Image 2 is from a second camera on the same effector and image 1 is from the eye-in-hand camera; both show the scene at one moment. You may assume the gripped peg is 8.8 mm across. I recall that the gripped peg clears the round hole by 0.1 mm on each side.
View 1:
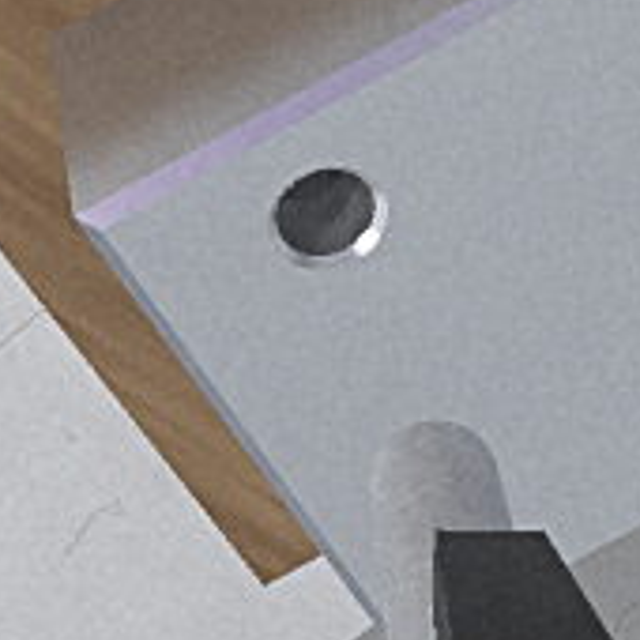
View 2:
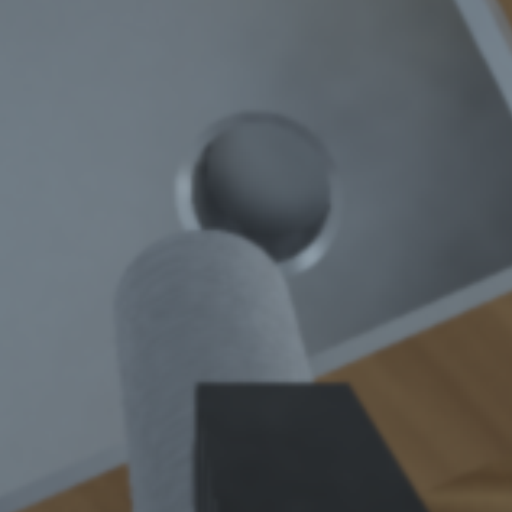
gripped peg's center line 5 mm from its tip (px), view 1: (441, 518)
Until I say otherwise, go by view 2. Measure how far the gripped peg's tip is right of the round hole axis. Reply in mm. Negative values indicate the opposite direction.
+0.1
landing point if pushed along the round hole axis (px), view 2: (259, 195)
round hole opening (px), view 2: (258, 195)
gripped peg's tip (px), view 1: (434, 479)
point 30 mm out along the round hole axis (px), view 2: (204, 305)
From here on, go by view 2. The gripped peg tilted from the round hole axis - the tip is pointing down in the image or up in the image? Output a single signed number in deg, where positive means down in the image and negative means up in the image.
-16
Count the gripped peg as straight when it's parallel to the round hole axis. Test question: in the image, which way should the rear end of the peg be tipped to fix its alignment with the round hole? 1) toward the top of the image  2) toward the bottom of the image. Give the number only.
1
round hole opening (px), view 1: (328, 219)
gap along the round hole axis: 31.5 mm
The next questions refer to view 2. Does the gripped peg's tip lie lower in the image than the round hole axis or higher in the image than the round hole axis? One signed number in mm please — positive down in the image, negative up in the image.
0.0
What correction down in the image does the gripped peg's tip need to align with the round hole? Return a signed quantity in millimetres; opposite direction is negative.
0.0
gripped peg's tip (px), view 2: (201, 311)
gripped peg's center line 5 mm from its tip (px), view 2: (211, 365)
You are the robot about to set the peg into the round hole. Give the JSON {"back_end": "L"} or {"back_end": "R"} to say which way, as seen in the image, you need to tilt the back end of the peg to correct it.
{"back_end": "L"}
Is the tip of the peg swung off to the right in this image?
No.
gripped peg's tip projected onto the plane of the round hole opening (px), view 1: (327, 219)
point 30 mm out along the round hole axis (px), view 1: (429, 463)
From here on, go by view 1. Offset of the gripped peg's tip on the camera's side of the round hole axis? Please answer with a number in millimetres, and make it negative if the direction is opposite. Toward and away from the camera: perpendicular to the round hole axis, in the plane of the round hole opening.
0.0
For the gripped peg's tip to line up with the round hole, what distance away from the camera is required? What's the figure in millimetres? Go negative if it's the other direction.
0.0
